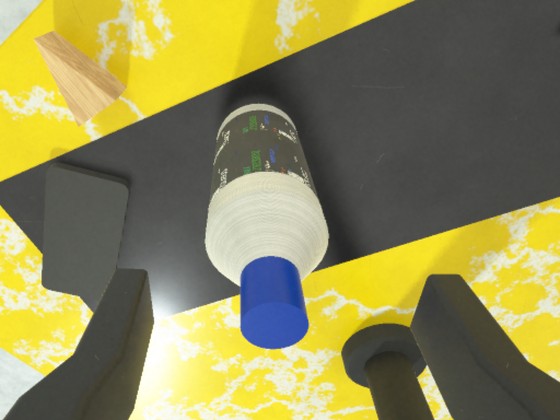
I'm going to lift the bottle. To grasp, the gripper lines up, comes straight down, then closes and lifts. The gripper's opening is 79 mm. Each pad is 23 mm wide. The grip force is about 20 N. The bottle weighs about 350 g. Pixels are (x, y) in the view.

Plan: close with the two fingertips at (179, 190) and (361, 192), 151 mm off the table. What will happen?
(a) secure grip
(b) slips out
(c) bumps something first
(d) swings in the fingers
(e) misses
e
